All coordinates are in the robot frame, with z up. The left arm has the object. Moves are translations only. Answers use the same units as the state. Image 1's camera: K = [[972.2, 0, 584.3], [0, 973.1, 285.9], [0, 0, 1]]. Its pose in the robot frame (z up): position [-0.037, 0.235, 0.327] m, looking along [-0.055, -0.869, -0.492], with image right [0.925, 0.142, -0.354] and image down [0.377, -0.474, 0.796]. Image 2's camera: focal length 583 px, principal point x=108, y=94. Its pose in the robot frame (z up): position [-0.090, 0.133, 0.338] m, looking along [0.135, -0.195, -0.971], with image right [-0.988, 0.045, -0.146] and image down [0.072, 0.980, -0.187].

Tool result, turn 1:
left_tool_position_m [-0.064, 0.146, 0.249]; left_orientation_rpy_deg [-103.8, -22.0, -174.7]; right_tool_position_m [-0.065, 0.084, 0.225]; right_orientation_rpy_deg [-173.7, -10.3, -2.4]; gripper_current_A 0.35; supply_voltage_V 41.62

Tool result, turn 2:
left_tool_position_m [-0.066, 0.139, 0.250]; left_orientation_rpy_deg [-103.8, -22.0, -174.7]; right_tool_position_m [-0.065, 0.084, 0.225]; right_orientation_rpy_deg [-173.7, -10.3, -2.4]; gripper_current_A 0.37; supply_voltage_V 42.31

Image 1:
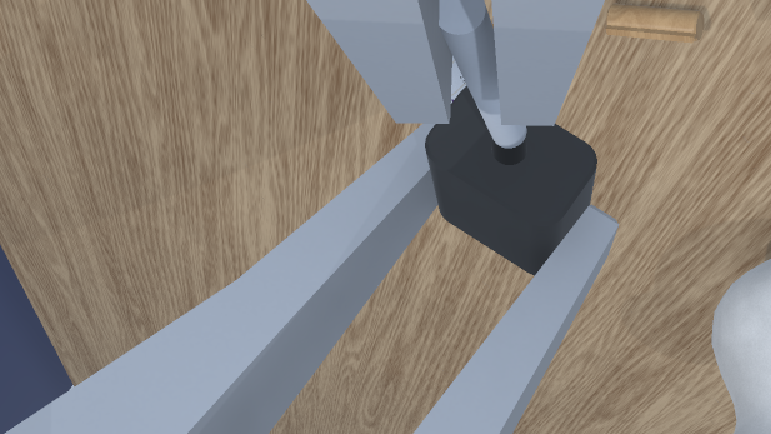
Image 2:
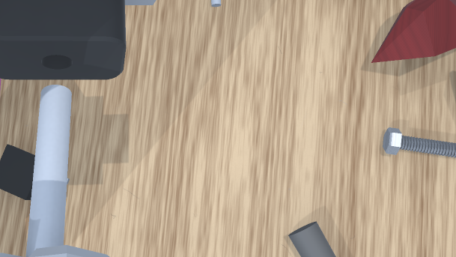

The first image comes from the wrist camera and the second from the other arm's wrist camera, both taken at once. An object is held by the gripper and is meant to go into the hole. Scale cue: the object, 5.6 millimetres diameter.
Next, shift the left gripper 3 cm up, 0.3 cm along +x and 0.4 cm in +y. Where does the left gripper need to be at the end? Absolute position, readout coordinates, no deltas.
[-0.063, 0.143, 0.280]
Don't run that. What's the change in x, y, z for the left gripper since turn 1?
[-0.002, -0.007, 0.001]
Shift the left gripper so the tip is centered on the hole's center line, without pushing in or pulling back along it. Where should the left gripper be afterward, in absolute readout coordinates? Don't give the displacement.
[-0.066, 0.139, 0.250]
